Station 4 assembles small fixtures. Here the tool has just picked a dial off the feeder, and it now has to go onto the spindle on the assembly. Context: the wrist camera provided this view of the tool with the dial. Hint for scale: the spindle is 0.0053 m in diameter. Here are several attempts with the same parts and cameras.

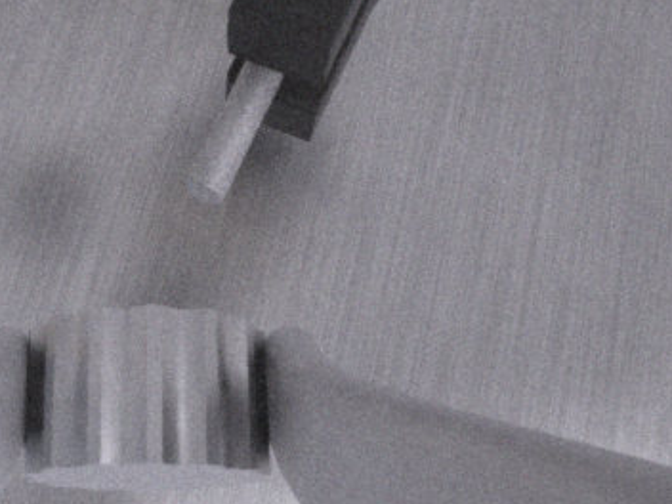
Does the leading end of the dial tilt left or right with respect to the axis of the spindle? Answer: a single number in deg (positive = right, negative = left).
-25

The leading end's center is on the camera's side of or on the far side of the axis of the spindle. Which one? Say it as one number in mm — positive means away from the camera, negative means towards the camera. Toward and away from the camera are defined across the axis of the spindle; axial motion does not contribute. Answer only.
+10.7

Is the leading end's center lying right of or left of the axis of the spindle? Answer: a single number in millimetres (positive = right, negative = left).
+1.7

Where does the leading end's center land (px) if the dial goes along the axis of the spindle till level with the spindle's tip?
[203, 222]

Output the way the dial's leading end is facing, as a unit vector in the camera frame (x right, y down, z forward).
[0.00, -0.94, 0.34]

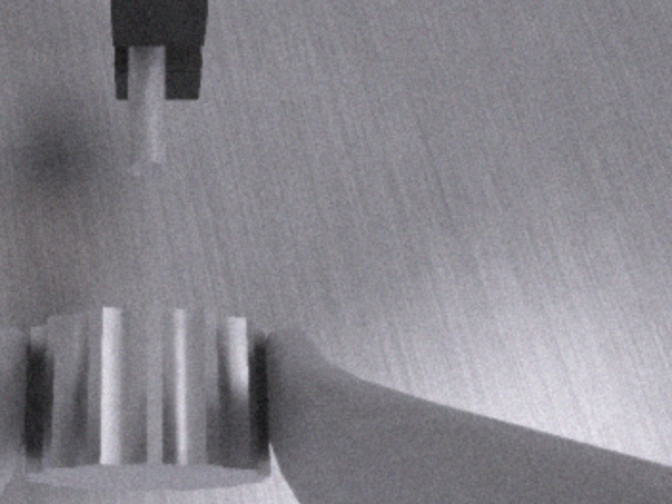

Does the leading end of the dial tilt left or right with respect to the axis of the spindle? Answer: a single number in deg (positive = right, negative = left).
0

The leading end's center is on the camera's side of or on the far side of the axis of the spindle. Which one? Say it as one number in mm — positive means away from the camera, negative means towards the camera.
0.0

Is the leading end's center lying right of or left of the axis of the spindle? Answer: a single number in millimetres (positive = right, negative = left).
0.0

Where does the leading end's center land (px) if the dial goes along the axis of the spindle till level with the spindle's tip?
[146, 170]

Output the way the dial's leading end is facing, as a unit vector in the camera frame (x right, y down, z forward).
[0.00, -0.94, 0.34]

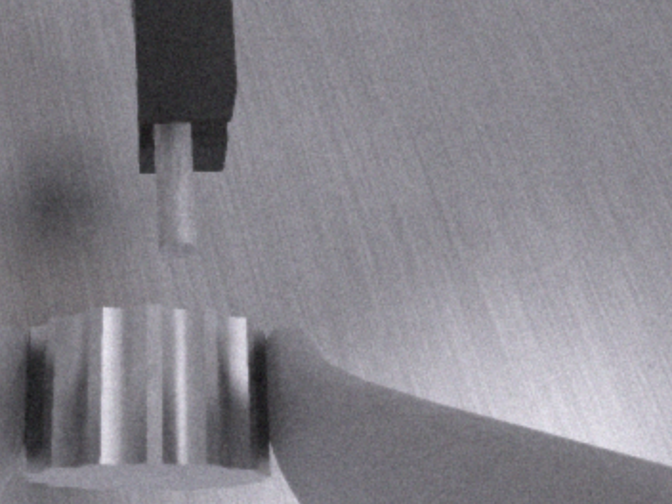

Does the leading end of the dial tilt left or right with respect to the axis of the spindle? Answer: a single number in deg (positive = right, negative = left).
+2

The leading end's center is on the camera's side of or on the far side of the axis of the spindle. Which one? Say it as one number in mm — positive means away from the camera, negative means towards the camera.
-0.5

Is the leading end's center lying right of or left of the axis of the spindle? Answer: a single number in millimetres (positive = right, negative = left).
-4.6

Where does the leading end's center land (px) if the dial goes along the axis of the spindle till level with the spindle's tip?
[144, 249]

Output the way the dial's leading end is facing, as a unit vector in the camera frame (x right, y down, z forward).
[0.00, -0.94, 0.34]

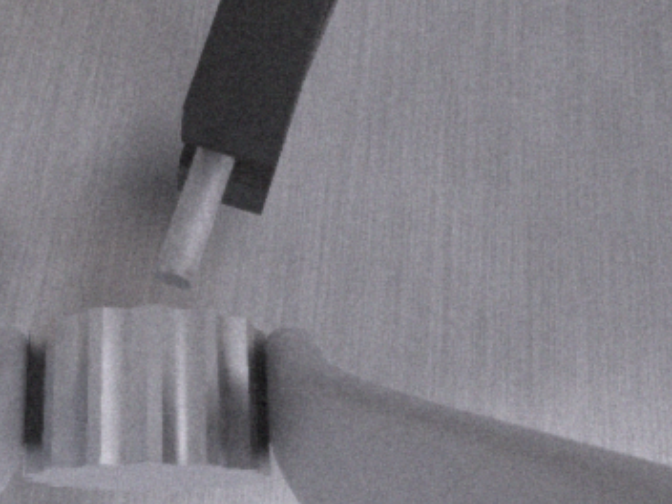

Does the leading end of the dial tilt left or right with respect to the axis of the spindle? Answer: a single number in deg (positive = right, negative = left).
-19

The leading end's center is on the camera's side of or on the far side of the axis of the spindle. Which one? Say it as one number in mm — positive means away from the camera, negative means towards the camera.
+4.3

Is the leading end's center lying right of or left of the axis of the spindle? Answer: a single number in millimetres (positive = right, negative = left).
-0.7

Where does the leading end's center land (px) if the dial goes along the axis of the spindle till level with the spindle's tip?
[164, 287]

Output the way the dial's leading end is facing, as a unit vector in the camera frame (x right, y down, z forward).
[0.00, -0.94, 0.34]

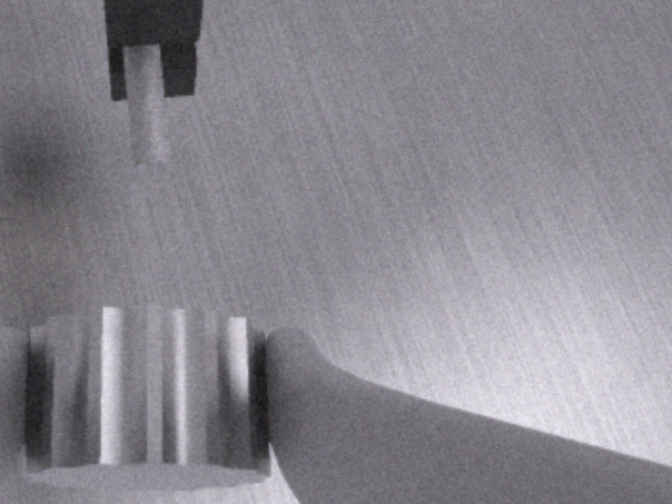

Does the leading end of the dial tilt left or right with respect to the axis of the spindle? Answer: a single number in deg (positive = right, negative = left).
+5

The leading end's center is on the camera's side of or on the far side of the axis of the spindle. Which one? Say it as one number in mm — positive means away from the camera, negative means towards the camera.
+1.0

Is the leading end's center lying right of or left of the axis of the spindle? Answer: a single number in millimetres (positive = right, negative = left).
-2.7

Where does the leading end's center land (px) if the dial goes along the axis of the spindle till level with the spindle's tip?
[133, 173]

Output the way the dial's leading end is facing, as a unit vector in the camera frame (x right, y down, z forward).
[0.00, -0.94, 0.34]

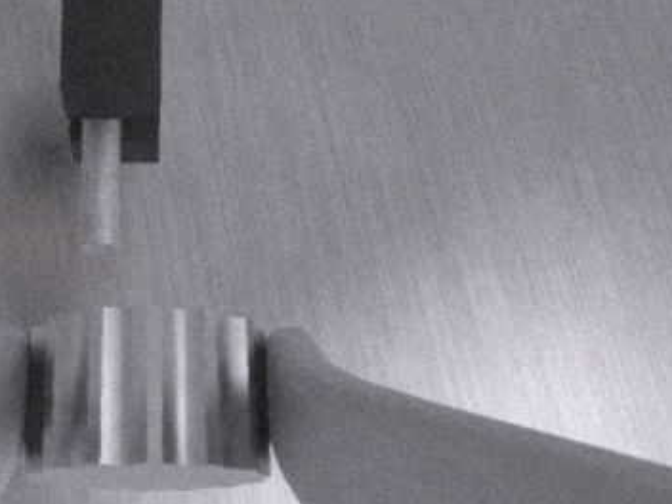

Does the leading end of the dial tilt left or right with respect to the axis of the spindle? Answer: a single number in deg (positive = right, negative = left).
-1

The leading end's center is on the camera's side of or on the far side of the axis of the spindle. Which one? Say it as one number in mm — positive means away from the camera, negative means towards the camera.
-0.6

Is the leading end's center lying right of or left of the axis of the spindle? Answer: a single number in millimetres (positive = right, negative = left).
+6.7

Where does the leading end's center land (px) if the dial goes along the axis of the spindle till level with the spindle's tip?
[147, 248]

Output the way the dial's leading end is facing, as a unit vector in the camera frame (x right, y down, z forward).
[0.00, -0.94, 0.34]

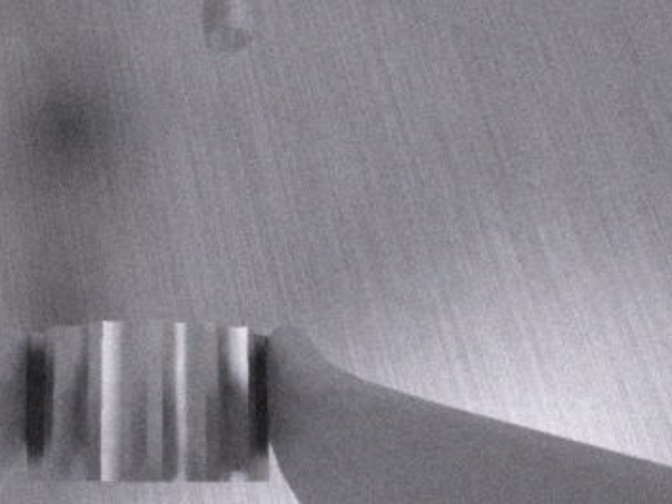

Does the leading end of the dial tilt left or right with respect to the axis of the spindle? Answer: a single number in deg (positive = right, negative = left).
0

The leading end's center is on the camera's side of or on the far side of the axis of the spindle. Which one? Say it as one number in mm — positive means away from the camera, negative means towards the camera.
+31.1

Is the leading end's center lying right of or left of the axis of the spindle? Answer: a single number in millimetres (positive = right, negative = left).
-10.2

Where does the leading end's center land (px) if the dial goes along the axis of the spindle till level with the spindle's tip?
[146, 160]

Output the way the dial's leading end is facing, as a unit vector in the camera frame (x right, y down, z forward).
[0.00, -0.97, 0.23]

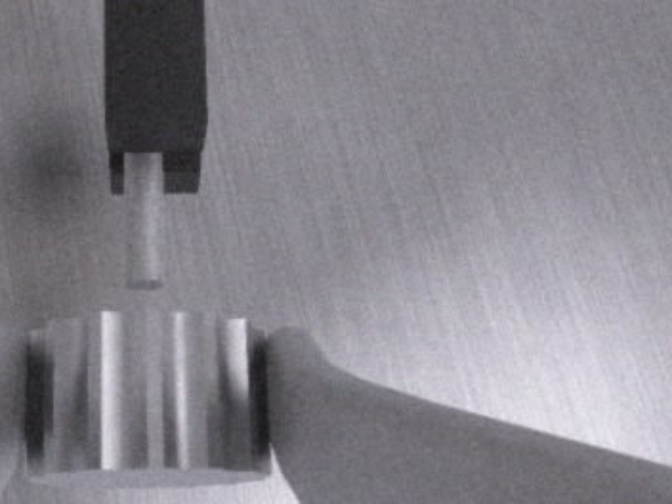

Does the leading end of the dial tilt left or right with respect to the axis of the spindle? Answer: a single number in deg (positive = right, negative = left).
0

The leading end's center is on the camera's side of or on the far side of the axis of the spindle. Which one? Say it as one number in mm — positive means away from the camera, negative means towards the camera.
+0.1

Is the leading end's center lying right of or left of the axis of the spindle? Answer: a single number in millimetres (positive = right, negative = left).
-0.1

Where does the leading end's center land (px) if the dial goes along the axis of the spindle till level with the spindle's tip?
[144, 285]

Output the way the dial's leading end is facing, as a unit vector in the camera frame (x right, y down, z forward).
[-0.01, -0.95, 0.31]
